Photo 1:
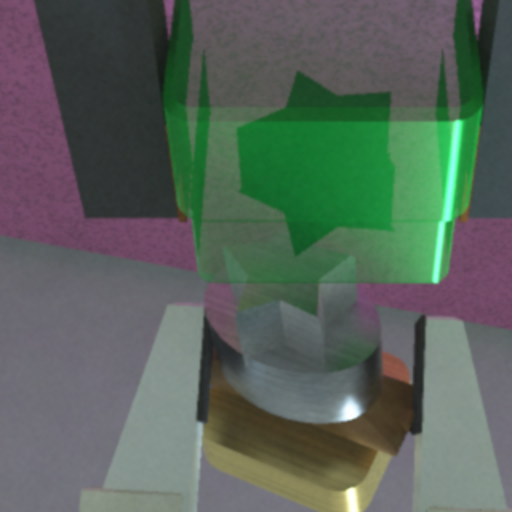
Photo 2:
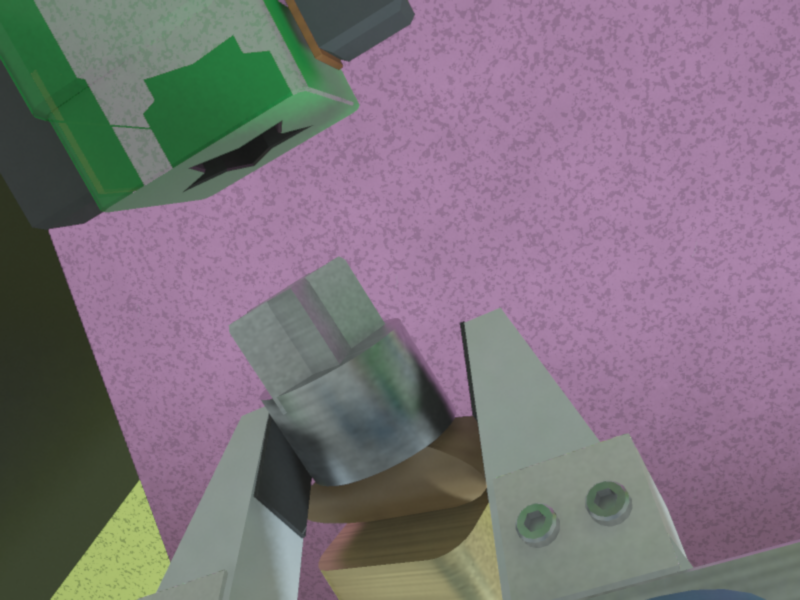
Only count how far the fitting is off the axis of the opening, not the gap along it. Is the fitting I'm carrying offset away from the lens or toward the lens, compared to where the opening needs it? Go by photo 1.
It's offset away from the lens.

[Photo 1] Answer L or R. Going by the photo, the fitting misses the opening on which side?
L

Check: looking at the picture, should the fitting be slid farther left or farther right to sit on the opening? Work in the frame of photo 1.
Farther right

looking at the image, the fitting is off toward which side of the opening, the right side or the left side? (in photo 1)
the left side

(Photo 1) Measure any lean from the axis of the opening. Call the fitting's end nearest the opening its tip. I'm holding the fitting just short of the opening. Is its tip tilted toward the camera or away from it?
Toward the camera.

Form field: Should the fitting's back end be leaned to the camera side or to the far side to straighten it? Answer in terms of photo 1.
The back end should be leaned 2° to the camera side.

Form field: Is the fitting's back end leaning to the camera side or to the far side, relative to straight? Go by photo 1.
The back end leans 2° to the far side.

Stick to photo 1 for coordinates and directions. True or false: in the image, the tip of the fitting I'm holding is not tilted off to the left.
False

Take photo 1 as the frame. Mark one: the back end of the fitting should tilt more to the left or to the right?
left
